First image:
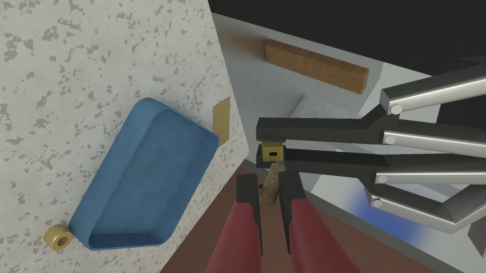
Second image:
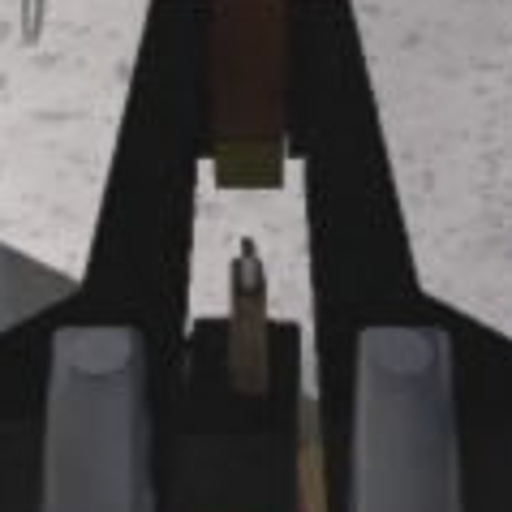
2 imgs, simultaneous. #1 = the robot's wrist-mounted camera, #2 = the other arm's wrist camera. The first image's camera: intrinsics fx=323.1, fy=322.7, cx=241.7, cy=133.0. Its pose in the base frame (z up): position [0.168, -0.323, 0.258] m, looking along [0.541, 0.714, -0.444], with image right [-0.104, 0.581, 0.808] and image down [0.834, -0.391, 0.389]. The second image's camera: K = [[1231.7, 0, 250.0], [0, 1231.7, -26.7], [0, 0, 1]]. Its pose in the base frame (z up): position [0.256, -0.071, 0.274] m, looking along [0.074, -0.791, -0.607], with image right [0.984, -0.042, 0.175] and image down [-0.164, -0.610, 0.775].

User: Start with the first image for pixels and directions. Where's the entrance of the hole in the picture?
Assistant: (273, 154)
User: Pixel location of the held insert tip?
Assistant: (280, 162)
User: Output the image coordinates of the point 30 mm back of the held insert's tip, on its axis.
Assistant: (267, 199)
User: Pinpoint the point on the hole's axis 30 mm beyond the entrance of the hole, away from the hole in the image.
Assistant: (279, 188)
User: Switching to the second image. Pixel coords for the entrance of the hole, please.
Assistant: (250, 169)
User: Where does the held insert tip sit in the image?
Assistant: (248, 246)
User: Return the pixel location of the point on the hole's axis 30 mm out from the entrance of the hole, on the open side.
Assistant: (249, 384)
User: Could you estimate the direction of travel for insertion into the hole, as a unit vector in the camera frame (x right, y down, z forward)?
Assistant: [0.00, -0.96, -0.29]
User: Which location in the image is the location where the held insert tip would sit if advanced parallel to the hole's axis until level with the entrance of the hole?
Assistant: (248, 180)
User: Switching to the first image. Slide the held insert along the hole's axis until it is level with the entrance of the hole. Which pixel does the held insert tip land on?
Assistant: (278, 153)
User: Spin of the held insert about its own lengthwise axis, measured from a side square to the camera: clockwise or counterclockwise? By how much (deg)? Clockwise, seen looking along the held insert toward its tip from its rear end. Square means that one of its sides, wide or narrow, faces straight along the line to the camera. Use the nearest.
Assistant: Hard to tell from this view: somewhere between 10° clockwise and 26° counterclockwise. I'd look again from closer, or from another side.
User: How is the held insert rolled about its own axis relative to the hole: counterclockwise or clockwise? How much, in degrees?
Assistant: Hard to tell from this view: probably between 27° clockwise and 6° counterclockwise. I'd look again from closer, or from another side.
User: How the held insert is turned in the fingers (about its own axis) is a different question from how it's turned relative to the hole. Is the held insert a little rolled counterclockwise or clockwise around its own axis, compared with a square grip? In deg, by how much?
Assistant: Can't tell exactly from this view: somewhere between 32° clockwise and 1° counterclockwise. A closer look or another angle would help.
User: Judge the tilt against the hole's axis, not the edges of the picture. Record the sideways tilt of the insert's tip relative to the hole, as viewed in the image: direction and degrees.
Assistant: Right, 15°
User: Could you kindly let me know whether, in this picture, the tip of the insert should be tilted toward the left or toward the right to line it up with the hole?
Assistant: The tip should be tilted toward the left.
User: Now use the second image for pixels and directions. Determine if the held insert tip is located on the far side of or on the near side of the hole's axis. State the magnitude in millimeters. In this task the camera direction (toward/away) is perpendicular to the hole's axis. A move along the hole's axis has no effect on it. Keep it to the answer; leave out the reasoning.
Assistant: near side, 3 mm
